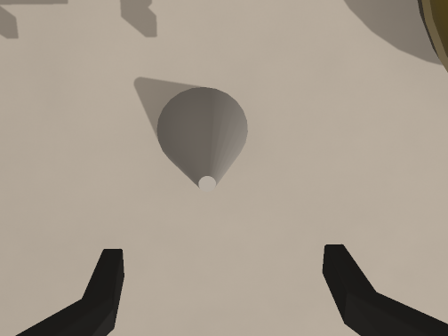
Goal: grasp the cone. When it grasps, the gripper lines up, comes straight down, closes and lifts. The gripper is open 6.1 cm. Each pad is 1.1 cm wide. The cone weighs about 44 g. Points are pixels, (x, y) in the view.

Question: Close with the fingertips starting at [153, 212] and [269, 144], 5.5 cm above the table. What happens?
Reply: It's held firmly, and lifts cleanly.
